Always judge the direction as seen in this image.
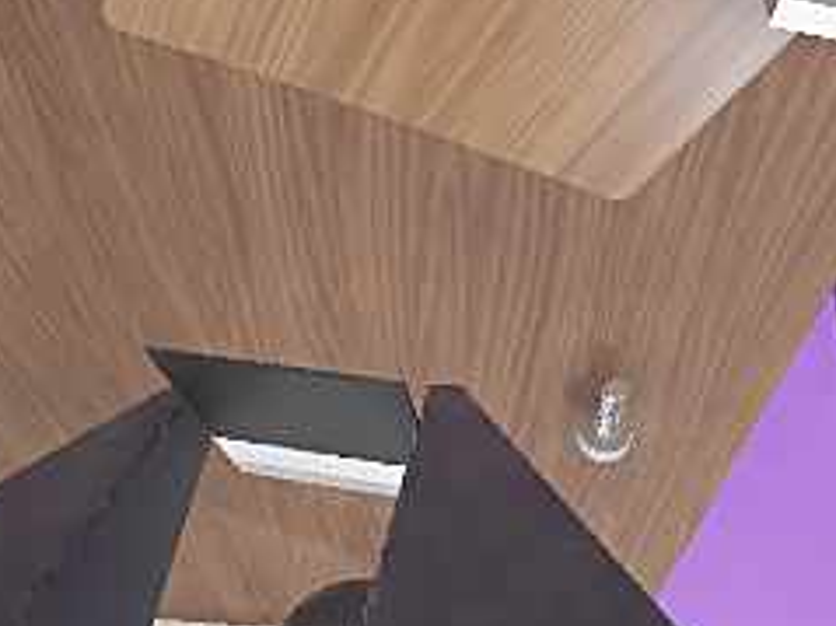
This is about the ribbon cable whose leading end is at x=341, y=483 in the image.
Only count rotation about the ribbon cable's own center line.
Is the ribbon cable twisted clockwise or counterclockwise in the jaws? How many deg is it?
Clockwise, 9 degrees
